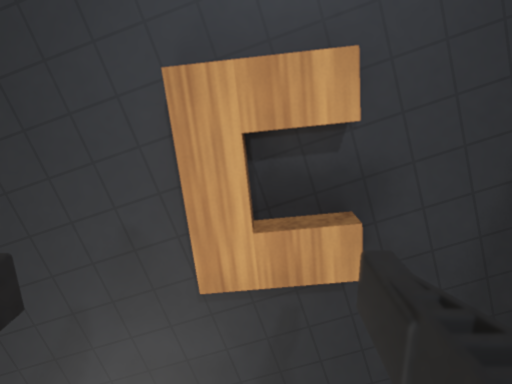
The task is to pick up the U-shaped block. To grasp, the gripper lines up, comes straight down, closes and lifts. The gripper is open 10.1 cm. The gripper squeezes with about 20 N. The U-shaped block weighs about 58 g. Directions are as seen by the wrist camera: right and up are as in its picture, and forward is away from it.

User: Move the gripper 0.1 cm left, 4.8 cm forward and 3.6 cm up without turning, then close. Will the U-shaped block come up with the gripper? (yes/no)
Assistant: yes

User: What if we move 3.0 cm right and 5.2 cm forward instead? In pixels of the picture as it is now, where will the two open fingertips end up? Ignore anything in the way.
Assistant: (167, 250) and (387, 249)

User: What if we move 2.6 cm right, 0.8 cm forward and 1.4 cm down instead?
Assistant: (116, 320) and (430, 319)

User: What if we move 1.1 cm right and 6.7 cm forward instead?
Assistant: (138, 245) and (336, 243)
